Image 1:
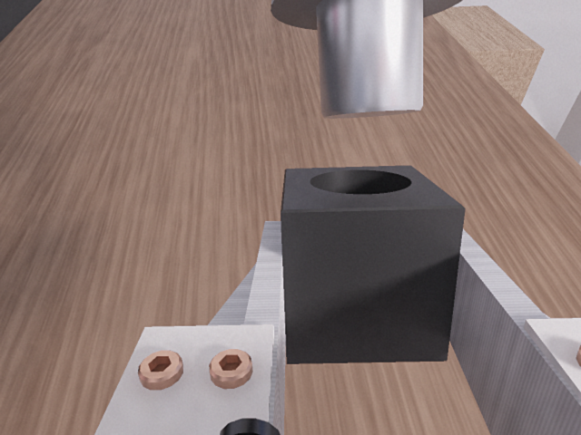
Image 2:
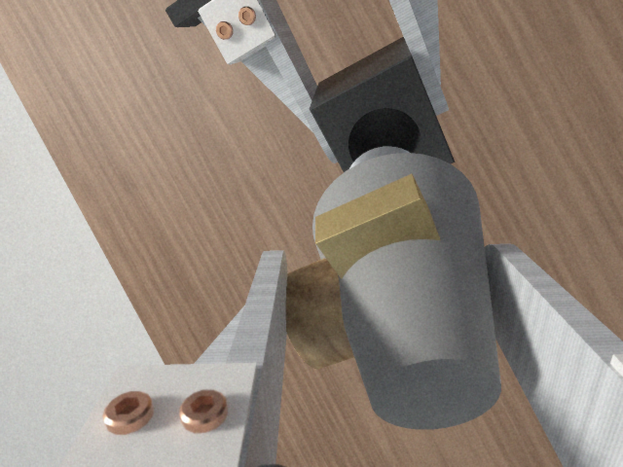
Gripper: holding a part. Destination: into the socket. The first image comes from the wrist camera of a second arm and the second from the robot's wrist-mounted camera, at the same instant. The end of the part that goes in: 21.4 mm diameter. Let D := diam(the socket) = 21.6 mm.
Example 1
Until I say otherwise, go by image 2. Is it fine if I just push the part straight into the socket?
Not yet. Swing the part's back end 5 degrees left and 8 degrees toward the camera, pivoting on its tip. Shift the part 1.0 mm right and 5.1 mm toward the camera. Then push it straight in.
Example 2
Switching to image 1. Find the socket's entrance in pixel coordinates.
(359, 180)
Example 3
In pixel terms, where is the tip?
(370, 114)
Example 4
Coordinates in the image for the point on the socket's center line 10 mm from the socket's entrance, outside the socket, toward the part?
(361, 133)
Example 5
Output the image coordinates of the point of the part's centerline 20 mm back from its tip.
(368, 14)
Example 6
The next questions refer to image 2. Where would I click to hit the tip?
(383, 179)
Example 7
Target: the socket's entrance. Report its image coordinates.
(384, 144)
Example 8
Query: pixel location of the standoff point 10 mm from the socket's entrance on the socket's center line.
(385, 156)
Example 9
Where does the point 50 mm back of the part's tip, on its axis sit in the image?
(415, 315)
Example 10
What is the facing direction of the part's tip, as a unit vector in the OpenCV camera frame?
[0.00, -0.64, 0.77]
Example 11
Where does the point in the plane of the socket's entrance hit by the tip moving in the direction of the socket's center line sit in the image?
(382, 160)
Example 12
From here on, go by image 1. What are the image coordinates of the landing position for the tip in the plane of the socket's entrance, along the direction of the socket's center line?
(368, 175)
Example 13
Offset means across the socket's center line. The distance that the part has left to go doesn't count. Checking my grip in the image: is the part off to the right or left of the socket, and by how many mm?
Right, 1.9 mm
